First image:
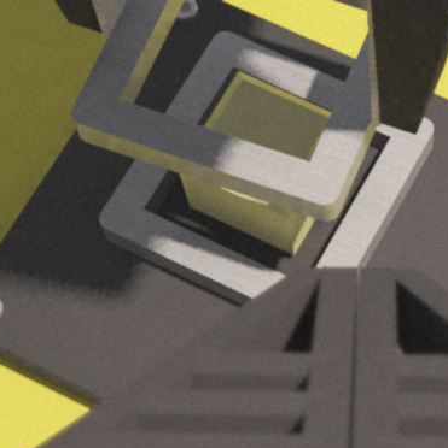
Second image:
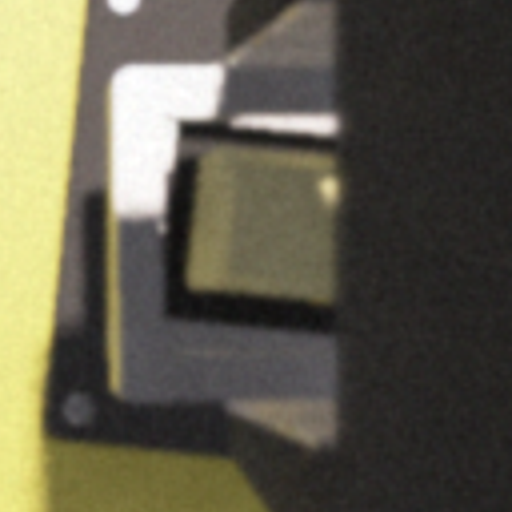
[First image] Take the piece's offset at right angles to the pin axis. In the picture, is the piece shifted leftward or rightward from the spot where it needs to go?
It's shifted rightward.

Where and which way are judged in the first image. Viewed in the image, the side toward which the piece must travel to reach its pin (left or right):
Left

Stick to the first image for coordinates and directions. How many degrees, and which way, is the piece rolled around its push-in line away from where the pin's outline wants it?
7° counterclockwise.

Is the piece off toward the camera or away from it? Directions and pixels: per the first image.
away
